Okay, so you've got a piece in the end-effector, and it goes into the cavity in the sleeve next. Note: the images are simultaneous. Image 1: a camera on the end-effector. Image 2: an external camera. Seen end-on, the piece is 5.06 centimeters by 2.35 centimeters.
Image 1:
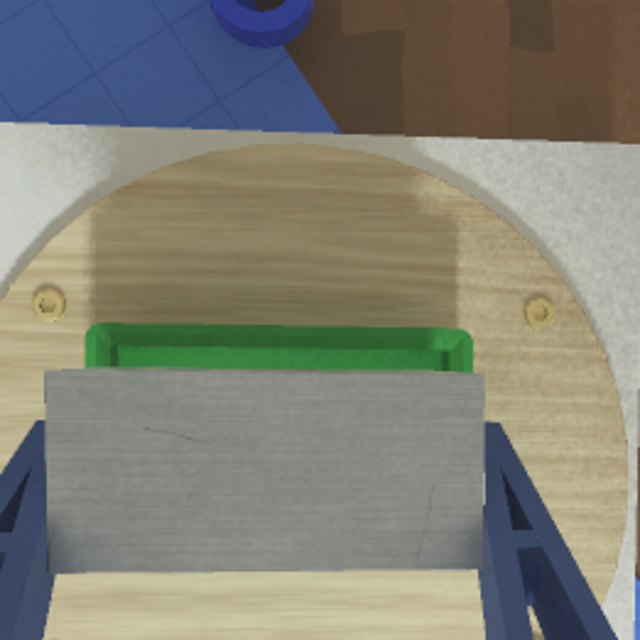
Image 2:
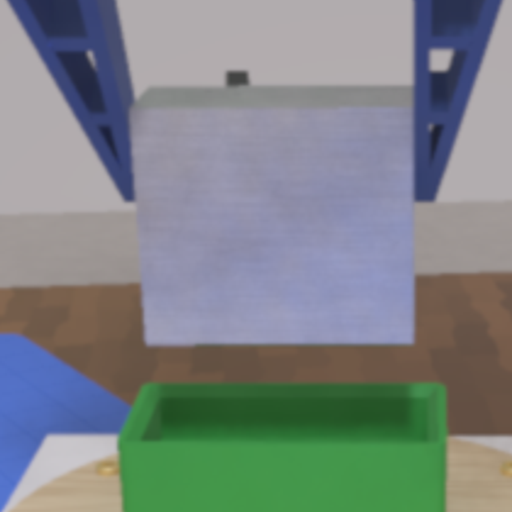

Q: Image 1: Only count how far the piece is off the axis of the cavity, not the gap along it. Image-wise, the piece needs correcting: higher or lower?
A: Higher
